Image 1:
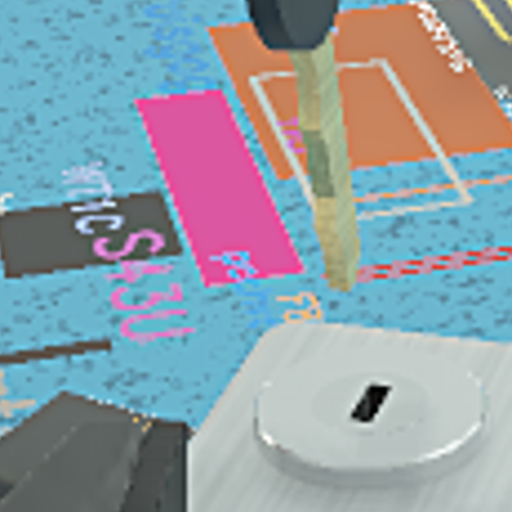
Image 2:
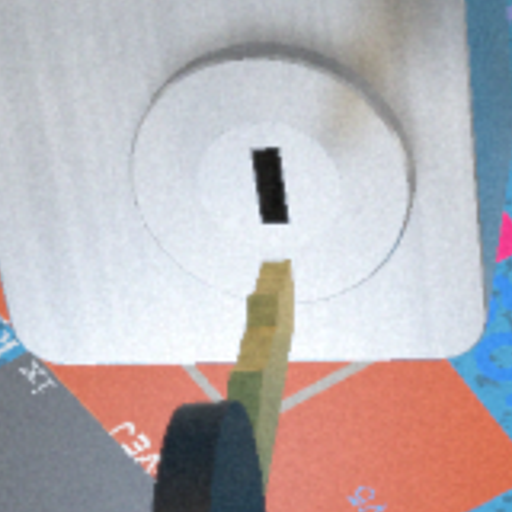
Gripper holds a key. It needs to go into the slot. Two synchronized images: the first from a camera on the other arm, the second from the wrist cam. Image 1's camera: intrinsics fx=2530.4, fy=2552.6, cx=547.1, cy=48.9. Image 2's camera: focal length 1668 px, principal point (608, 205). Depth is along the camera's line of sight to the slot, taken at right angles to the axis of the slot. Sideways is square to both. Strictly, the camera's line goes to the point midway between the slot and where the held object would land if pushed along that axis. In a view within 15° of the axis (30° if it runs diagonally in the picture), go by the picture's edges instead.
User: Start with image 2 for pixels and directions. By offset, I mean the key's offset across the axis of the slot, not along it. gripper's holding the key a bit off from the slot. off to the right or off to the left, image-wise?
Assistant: to the right

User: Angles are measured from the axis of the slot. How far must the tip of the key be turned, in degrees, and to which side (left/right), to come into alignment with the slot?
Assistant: 5 degrees, right

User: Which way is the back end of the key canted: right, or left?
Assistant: It's canted right.

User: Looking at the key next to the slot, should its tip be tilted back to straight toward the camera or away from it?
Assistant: Its tip should be tilted back toward the camera.
